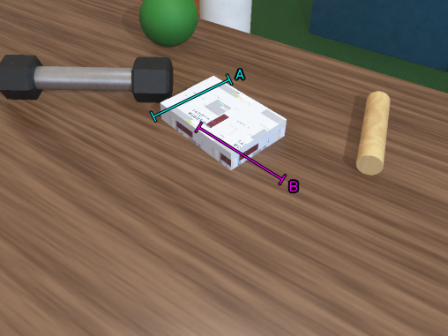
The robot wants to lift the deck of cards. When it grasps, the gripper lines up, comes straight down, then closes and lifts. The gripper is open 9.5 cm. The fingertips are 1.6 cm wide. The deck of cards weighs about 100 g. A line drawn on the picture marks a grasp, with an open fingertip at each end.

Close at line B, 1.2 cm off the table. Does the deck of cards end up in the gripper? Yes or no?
No
